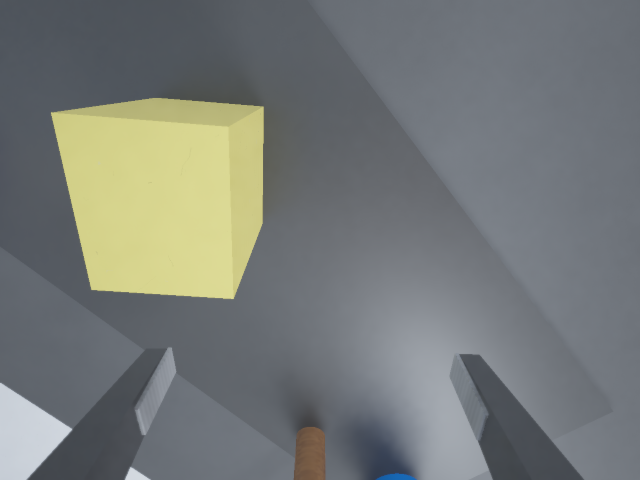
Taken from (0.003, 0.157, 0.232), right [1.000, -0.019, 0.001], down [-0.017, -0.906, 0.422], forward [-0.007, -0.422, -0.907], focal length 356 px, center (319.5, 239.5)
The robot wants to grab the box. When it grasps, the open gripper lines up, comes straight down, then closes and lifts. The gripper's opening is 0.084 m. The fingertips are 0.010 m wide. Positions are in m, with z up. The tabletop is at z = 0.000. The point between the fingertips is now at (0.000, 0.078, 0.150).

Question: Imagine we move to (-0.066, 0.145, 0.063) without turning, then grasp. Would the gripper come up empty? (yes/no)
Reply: no
